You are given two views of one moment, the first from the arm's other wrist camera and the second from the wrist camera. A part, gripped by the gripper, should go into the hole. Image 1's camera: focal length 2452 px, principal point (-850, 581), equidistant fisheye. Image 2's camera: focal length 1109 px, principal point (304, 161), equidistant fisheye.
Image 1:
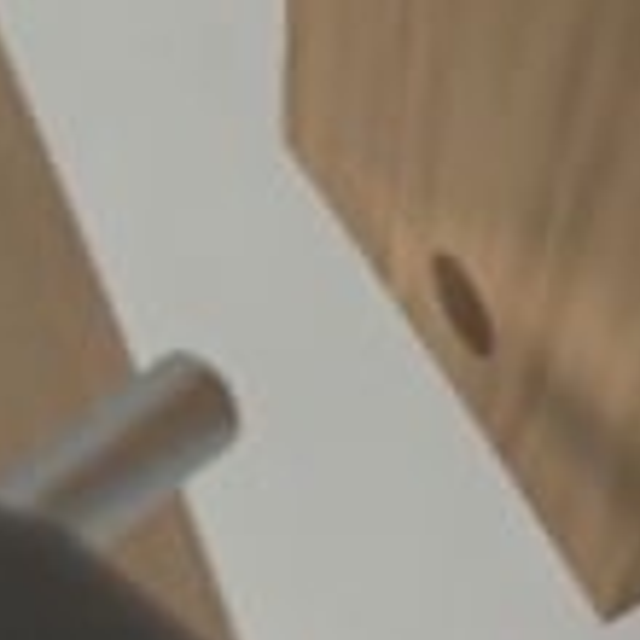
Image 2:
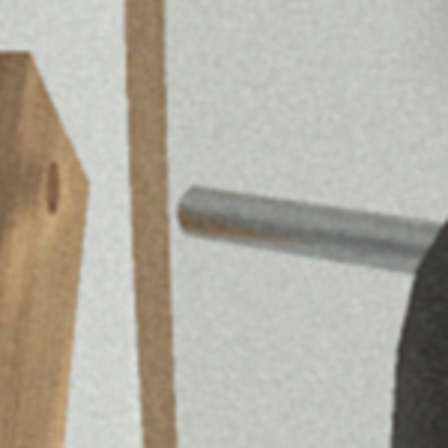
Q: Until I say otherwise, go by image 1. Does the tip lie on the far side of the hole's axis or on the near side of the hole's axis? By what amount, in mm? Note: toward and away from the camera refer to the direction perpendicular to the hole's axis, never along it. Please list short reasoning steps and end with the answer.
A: Image 1: tip at (208, 393), hole at (462, 305)
Image 2: tip at (185, 210), hole at (53, 188)
Let g be the gap along the axis, d the offset away from image 1's camera, and s the offset downward in image 1
s ≈ -2.4 mm
In image 1 it looks 17.4 mm out along the axis: 0.94 g + 0.34 d = 17.4
In image 2 it looks 2.4 mm across the axis (down is positive): -0.68 d - 0.73 s = 2.4
Solving: g = 18.9 mm, d = -1.0 mm
Final answer: near side, 1.0 mm

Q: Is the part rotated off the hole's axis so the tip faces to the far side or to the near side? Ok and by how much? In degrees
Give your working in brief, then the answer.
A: If it were straight, the part would be seen about 76° from end-on
It's seen about 58° from end-on
Its rear end leans 76 - 58 = 18° to the near side, so its tip points to the far side
Final answer: far side, 18°

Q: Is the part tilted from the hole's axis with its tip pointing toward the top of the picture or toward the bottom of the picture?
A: up

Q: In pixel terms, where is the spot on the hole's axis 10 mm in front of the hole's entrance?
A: (336, 370)

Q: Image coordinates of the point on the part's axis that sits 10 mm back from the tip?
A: (99, 473)

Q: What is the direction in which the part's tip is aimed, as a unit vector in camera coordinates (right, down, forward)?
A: [0.84, -0.52, 0.16]

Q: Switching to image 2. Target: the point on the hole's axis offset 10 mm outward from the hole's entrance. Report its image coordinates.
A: (122, 191)

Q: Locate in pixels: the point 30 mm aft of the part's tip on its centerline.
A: (392, 243)

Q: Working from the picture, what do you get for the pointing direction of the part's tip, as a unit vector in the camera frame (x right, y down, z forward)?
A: [-0.93, -0.13, 0.35]

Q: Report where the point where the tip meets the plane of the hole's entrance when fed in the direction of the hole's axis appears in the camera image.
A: (54, 206)

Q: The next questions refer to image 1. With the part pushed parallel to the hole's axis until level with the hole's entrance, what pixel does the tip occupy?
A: (450, 269)
